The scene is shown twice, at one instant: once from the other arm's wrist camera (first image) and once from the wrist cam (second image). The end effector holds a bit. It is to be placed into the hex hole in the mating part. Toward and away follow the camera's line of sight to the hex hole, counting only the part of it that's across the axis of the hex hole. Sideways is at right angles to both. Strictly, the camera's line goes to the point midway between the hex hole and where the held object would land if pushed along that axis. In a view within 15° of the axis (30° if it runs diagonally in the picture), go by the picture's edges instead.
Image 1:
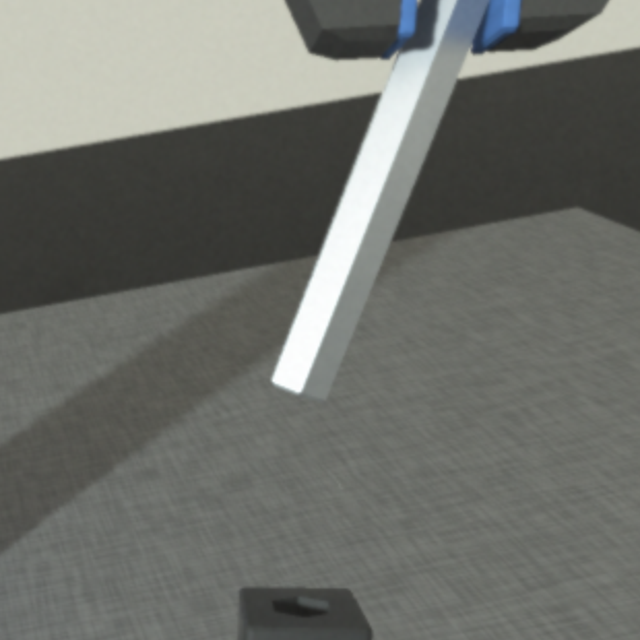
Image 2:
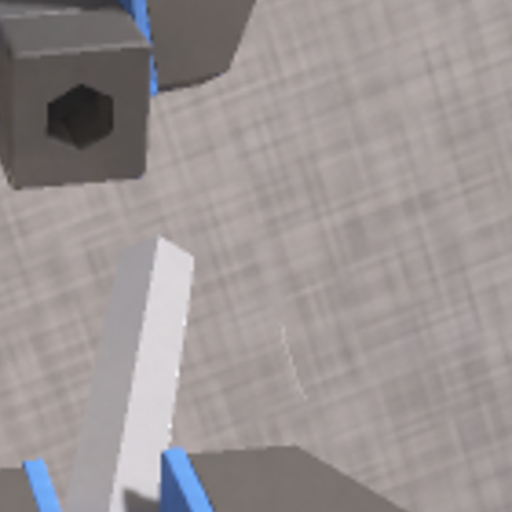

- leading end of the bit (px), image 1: [296, 393]
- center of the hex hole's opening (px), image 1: [301, 606]
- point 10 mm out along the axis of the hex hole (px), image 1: [305, 526]
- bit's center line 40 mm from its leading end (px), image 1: [441, 28]
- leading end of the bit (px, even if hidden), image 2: [155, 268]
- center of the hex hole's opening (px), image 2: [79, 118]
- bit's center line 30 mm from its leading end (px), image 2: [120, 464]
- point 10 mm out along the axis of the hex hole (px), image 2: [102, 160]
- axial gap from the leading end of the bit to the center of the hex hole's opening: 25.1 mm
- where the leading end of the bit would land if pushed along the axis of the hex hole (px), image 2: [91, 152]
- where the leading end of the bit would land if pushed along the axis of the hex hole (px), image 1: [287, 596]
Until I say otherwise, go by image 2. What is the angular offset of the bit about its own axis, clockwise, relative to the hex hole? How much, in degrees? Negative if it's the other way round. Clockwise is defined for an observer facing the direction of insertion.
3
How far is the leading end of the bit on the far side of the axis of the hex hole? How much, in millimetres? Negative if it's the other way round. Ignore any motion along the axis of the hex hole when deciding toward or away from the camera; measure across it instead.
4.1
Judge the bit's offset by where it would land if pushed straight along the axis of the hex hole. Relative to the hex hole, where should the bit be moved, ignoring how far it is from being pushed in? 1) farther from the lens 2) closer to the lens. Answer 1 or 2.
2
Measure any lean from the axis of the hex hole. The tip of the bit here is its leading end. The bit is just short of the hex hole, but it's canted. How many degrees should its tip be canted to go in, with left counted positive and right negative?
+18°
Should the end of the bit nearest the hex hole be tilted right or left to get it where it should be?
left
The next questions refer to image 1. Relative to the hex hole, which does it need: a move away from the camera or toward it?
toward
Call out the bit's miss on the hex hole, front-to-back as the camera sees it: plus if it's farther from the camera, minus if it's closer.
+3.7 mm
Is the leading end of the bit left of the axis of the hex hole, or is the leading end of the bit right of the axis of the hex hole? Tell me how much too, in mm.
left, 1.8 mm
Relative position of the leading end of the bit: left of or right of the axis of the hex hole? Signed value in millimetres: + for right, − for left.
-1.8
